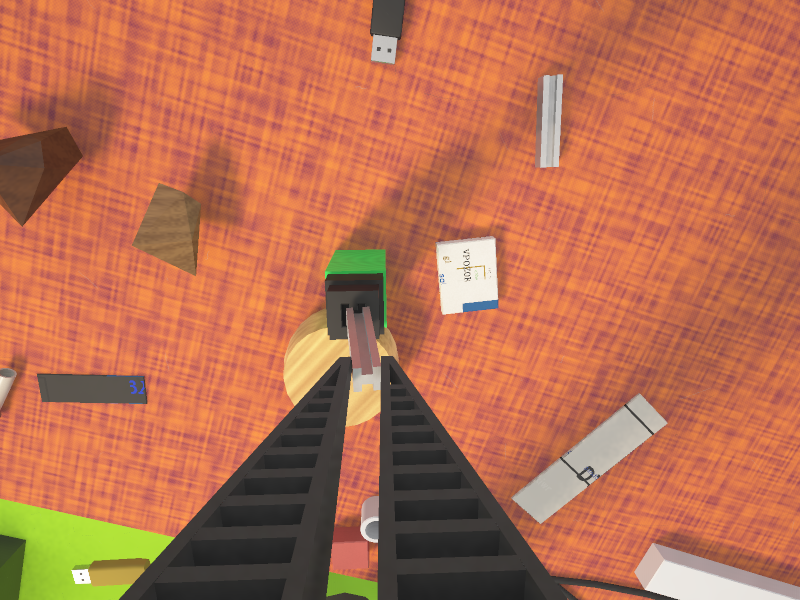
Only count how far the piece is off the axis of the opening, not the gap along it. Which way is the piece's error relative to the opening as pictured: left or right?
Right
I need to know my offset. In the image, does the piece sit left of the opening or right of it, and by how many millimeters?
Right of it, 1.9 mm
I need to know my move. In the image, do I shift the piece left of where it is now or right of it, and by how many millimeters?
Left of it, 1.9 mm
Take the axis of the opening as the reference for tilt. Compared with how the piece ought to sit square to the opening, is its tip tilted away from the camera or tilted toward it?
Toward it
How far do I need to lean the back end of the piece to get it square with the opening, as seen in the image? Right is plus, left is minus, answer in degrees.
-8°
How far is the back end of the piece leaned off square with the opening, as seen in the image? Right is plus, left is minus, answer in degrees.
8°
